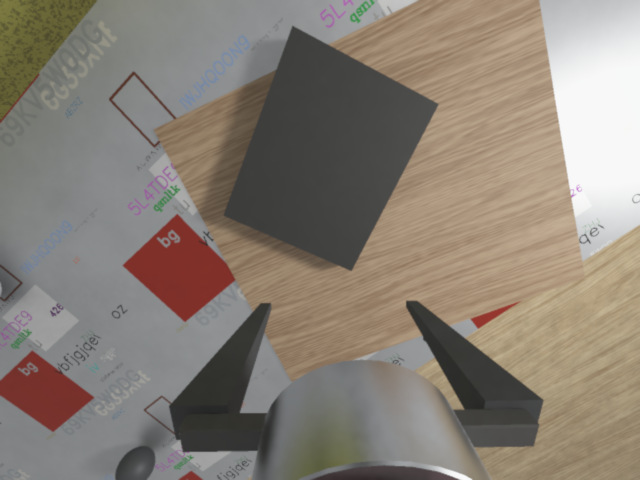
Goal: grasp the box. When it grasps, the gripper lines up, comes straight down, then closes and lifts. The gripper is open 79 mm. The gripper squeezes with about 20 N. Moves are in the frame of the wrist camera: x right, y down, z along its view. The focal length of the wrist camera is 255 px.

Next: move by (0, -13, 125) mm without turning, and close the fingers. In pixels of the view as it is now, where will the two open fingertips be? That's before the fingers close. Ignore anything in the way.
(293, 263) and (367, 262)

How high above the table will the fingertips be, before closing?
9 mm

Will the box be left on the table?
Yes.
